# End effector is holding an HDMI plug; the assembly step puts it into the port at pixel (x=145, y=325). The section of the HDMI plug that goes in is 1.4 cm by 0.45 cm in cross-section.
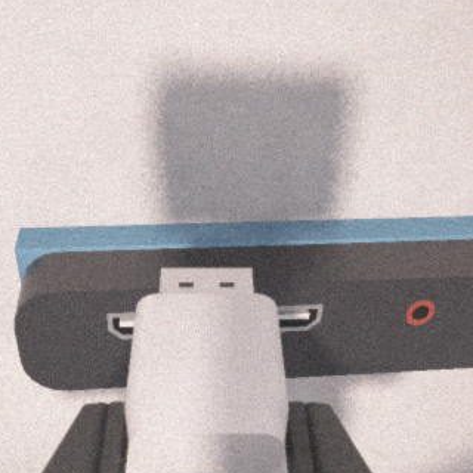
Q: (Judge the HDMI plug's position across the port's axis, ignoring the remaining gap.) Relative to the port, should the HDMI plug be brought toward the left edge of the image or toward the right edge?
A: It should be brought toward the left edge.
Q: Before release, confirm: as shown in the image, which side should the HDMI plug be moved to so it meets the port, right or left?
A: Left
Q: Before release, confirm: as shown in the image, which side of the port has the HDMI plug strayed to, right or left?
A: Right
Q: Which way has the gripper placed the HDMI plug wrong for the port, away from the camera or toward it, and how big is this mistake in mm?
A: Toward the camera, 26.9 mm.
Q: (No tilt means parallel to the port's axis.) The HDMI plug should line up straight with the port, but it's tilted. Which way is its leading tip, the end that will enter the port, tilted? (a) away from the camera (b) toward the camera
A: b
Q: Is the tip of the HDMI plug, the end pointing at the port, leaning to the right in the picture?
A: Yes
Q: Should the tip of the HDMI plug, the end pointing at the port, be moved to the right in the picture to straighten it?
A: No
